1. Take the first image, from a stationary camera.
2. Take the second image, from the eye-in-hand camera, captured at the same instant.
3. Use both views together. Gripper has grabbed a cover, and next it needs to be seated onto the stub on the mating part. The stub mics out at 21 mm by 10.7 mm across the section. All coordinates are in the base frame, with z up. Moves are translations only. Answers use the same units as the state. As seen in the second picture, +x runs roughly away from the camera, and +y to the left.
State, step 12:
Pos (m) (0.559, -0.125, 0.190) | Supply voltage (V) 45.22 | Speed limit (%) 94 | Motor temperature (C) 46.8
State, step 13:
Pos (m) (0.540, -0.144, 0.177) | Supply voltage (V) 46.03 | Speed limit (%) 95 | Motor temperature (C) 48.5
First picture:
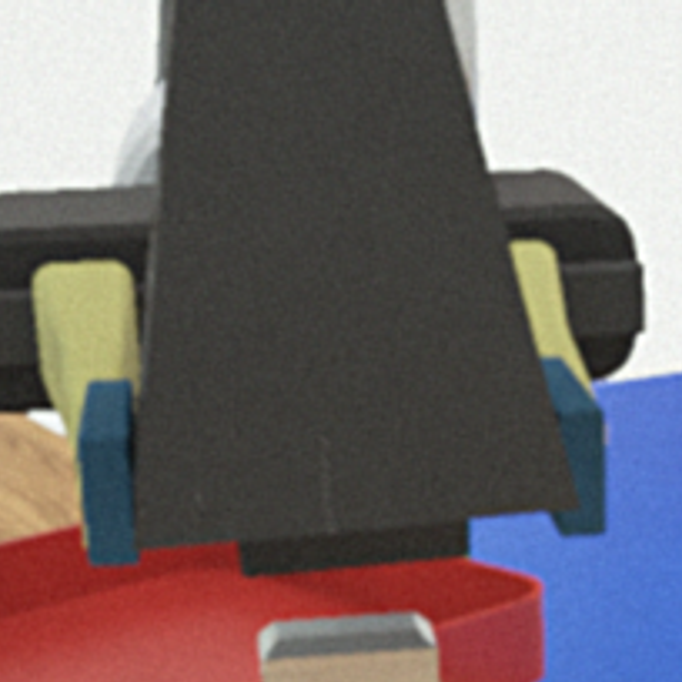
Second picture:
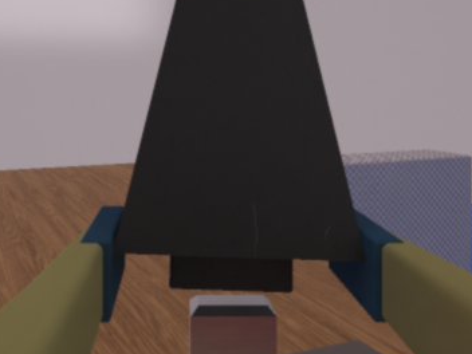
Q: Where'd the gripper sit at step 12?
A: (0.559, -0.125, 0.190)
